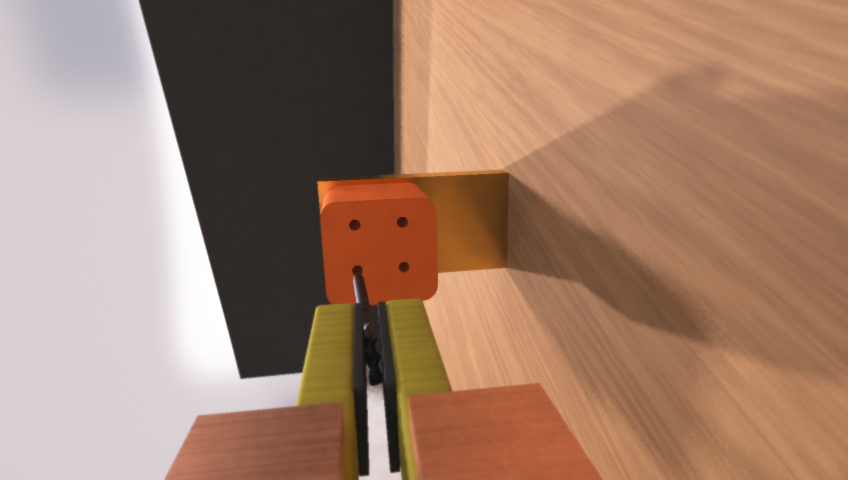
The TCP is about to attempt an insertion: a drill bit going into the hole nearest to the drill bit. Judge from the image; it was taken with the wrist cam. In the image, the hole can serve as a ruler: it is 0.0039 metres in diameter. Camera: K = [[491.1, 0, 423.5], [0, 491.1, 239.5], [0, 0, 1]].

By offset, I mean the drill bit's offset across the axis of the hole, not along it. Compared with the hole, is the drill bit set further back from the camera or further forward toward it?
Further forward

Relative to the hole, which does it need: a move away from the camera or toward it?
away

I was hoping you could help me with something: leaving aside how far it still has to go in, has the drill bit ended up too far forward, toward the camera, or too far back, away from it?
forward

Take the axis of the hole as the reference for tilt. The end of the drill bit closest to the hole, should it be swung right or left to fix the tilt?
It should be swung right.

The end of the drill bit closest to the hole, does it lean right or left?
It leans left.
